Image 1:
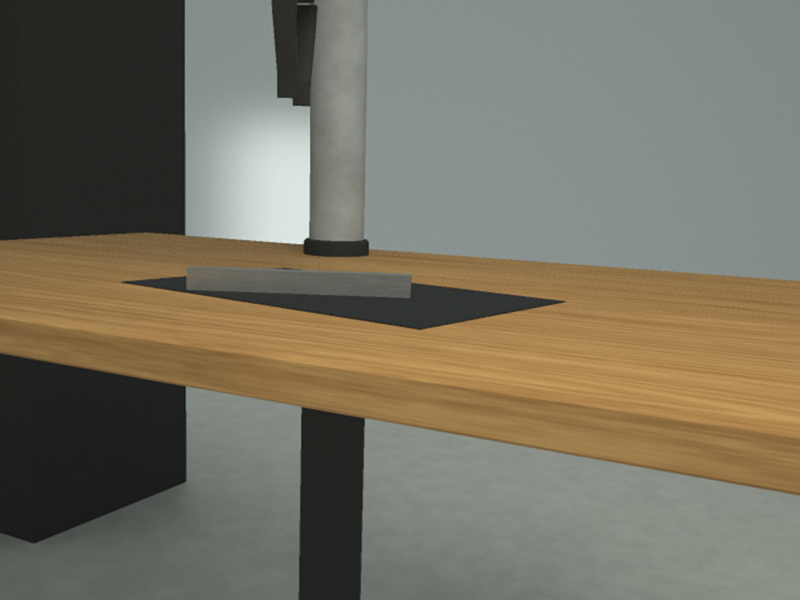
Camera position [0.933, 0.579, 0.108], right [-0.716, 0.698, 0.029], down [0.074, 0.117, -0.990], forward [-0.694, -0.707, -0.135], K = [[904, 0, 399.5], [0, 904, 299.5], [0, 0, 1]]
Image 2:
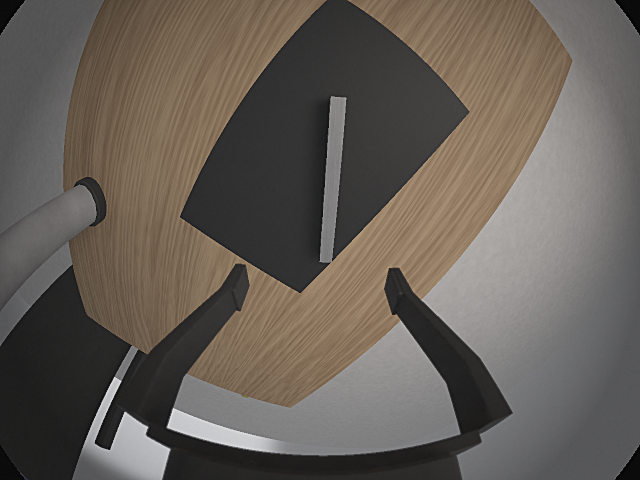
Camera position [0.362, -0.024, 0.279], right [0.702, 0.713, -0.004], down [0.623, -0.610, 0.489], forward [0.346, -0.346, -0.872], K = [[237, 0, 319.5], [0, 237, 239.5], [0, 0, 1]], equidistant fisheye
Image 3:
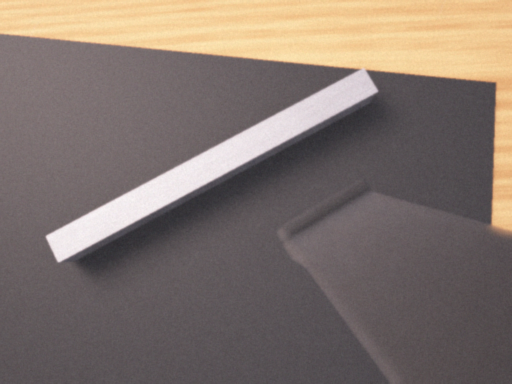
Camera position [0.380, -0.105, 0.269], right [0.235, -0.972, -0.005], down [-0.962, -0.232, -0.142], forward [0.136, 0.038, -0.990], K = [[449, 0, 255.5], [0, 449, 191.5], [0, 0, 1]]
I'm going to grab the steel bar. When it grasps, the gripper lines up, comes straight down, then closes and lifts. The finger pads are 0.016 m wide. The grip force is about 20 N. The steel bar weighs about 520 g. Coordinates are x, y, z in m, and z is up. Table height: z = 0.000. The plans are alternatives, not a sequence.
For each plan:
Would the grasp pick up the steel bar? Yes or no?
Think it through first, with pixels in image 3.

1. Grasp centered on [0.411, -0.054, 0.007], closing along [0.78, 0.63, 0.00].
Open fingertips: [157, 124] and [214, 248]
Their height above the table: 0.007 m
Way in: clear.
The fingers overlap it by 0.013 m from their tips.
Width at the pads: 0.016 m
Once gripped, the pads press on it head-on.
Weight: about 520 g
Center of mass: [217, 165], 0.022 m horizontally from the middle of where it's gripped
The pads can hold that.
Answer: Yes

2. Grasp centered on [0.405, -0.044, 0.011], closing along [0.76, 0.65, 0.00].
Open fingertips: [137, 128] and [196, 252]
Their height above the table: 0.011 m
Way in: clear.
The fingers overlap it by 0.009 m from their tips.
Width at the pads: 0.016 m
Once gripped, the pads press on it head-on.
Weight: about 520 g
Center of mass: [217, 165], 0.032 m horizontally from the middle of where it's gripped
The pads can hold that.
Answer: Yes

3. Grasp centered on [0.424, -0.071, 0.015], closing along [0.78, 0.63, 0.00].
Open fingertips: [188, 104] and [248, 231]
Their height above the table: 0.015 m
Way in: clear.
The fingers overlap it by 0.005 m from their tips.
Width at the pads: 0.016 m
Once gripped, the pads press on it head-on.
Weight: about 520 g
Center of mass: [217, 165], 0.000 m horizontally from the middle of where it's gripped
The pads can hold that.
Answer: Yes

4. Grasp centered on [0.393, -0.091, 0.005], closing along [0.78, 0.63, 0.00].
Open fingertips: [210, 167] and [269, 293]
Their height above the table: 0.005 m
Way in: a finger hits the steel bar at [193, 165].
Answer: No

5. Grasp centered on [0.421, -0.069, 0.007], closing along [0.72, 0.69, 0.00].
Open fingertips: [181, 116] and [249, 234]
Their height above the table: 0.007 m
Way in: clear.
The fingers overlap it by 0.013 m from their tips.
Width at the pads: 0.016 m
Once gripped, the pads press on it head-on.
Weight: about 520 g
Center of mass: [217, 165], 0.003 m horizontally from the middle of where it's gripped
The pads can hold that.
Answer: Yes
